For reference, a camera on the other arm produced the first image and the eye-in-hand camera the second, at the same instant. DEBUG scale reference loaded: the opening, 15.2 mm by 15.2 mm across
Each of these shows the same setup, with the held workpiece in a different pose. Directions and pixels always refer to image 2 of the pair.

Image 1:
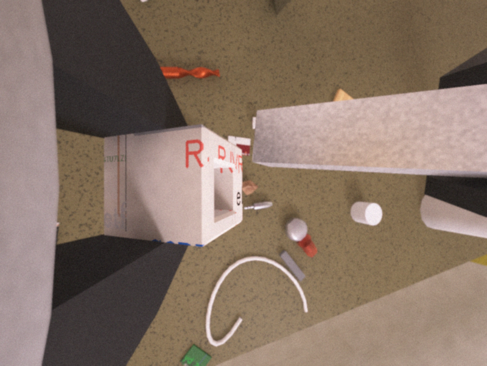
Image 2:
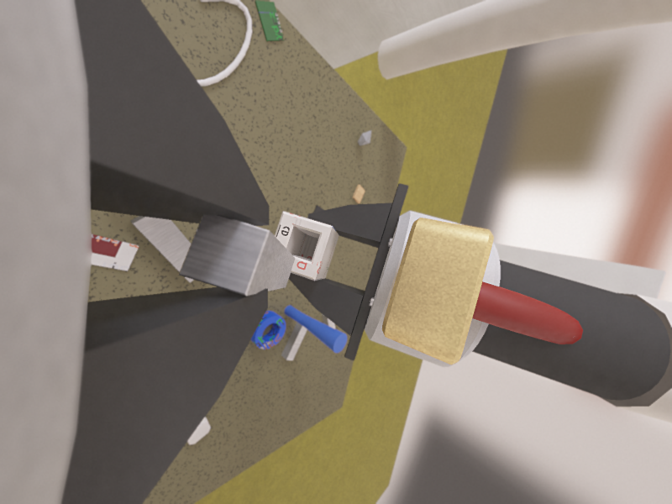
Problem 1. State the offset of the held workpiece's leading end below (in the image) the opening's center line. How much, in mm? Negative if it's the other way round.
+14
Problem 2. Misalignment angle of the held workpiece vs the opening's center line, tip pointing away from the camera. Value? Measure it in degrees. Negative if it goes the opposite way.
+11
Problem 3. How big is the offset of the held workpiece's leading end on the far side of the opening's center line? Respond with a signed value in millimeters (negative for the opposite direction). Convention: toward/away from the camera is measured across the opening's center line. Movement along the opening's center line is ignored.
+7
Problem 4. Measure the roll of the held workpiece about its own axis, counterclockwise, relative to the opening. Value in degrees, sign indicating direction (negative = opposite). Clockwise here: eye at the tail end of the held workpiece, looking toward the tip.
+1

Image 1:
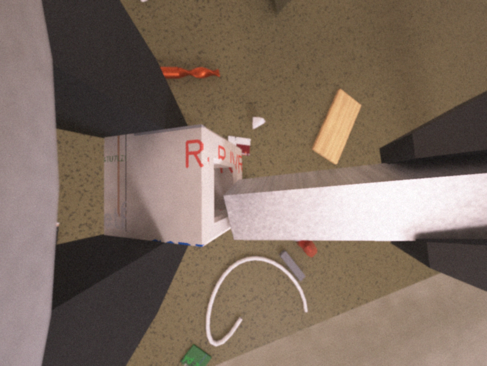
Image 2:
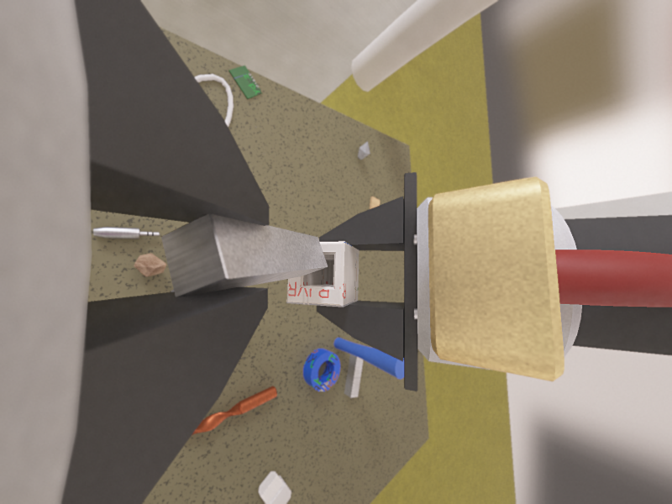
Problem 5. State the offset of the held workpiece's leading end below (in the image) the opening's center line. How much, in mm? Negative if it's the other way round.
-5
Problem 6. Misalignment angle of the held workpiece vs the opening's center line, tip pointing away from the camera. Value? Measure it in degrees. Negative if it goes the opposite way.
+1
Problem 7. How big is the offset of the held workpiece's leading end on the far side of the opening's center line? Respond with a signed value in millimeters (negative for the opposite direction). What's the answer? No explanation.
+5
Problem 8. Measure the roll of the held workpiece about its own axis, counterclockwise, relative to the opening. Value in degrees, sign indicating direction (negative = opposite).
+19
